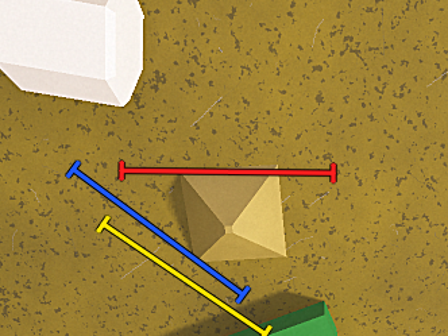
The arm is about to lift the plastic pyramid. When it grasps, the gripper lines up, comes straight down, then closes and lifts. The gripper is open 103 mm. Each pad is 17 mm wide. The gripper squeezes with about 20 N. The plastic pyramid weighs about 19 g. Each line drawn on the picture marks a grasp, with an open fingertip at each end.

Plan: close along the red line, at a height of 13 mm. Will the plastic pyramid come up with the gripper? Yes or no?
No
